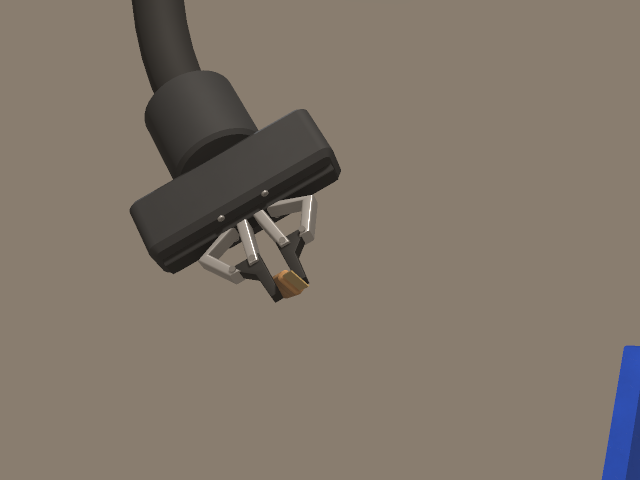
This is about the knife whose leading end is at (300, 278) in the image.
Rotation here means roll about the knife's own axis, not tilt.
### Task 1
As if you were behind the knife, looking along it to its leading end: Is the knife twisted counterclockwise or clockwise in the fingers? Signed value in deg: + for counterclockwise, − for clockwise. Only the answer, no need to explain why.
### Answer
-19
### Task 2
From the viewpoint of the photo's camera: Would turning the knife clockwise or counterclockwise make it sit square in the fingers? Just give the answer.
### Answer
Clockwise
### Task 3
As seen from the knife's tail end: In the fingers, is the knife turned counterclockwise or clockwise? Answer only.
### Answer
Clockwise
